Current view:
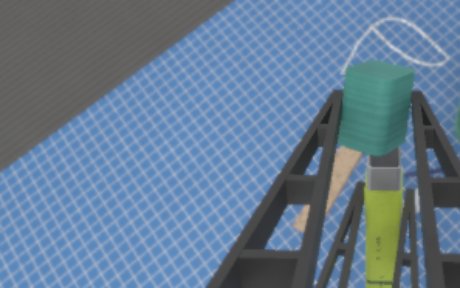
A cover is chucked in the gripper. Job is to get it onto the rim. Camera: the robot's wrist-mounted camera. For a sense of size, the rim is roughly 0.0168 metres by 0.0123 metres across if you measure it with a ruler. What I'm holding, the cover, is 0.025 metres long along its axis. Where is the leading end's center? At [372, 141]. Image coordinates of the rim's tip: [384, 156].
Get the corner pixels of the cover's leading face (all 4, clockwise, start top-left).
[332, 143], [365, 127], [409, 140], [380, 158]

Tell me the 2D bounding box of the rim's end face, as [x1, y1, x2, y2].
[366, 144, 401, 169]

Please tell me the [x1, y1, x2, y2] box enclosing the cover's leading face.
[332, 127, 409, 158]

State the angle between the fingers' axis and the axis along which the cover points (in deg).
98°

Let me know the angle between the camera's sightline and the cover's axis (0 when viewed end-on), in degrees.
69°

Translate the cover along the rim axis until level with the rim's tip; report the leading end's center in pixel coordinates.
[372, 177]

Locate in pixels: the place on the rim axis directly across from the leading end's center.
[384, 122]

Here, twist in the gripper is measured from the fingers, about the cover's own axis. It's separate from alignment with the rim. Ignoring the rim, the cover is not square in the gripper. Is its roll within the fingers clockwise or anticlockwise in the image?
Clockwise

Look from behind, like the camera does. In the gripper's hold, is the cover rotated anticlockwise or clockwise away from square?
It's rotated clockwise by 27 degrees.

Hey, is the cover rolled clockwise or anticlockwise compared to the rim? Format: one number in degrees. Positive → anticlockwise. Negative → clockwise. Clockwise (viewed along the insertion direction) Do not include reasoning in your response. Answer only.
-28

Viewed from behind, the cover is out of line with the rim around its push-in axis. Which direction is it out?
Clockwise

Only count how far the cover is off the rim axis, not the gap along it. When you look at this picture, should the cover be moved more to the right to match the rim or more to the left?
right

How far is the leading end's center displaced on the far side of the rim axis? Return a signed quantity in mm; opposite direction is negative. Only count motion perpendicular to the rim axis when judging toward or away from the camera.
-14.2

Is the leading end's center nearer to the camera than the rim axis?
Yes

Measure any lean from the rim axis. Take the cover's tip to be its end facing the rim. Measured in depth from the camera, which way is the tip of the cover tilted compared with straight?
Toward the camera

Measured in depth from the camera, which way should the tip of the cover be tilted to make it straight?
Away from the camera
